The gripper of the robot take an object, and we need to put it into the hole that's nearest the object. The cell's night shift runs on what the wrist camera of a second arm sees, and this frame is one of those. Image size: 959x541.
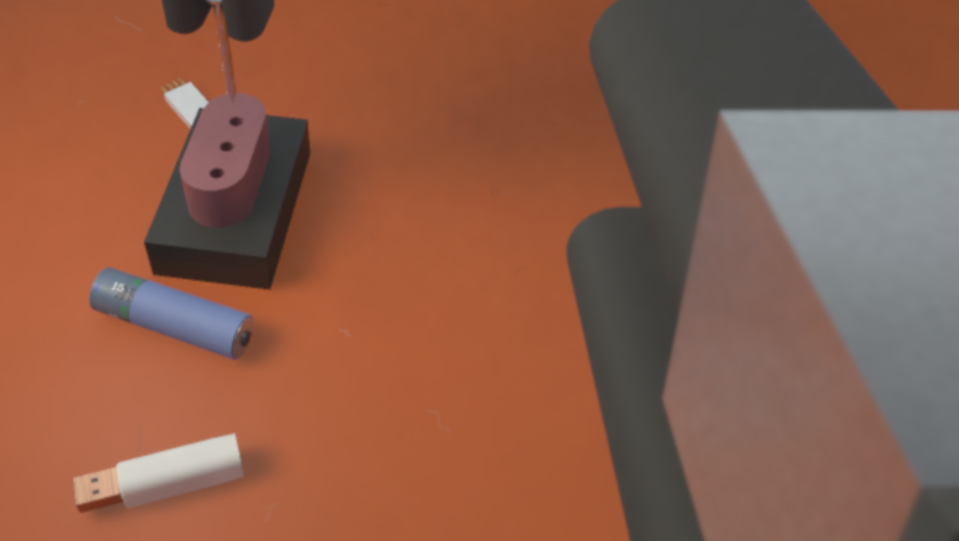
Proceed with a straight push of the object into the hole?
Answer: Yes. It's lined up and straight, so guide it straight in.
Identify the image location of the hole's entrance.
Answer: (236, 121)
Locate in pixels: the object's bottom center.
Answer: (233, 102)
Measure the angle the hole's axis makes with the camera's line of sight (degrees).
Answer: 47°
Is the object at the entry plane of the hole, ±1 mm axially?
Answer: No
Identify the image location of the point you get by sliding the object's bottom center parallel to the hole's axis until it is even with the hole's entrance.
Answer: (236, 121)
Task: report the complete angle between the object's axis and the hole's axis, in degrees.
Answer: 0°
